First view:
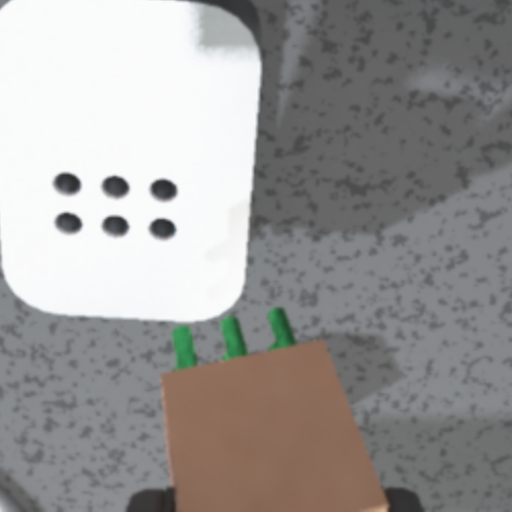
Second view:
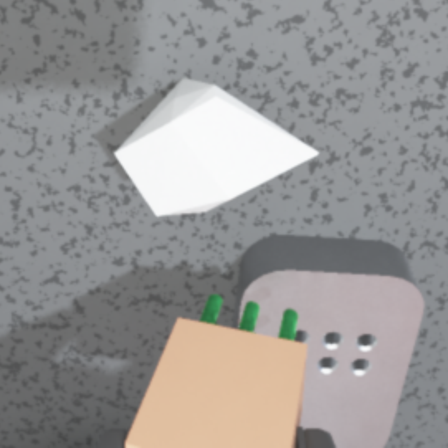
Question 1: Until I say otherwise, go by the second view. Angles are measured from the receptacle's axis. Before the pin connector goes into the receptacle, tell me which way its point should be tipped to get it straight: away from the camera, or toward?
Toward

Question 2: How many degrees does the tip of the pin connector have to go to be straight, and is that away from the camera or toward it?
4°, toward the camera

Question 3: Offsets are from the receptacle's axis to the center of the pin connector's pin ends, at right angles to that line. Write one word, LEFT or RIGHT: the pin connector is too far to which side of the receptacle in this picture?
LEFT

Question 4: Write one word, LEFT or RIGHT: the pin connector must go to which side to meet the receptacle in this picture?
RIGHT

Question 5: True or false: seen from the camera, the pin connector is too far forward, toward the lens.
True

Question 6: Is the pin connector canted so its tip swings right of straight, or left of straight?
Right

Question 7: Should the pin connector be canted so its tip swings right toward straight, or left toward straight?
Left

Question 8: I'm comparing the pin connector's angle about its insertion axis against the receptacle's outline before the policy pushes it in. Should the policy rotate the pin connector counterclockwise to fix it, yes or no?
No.
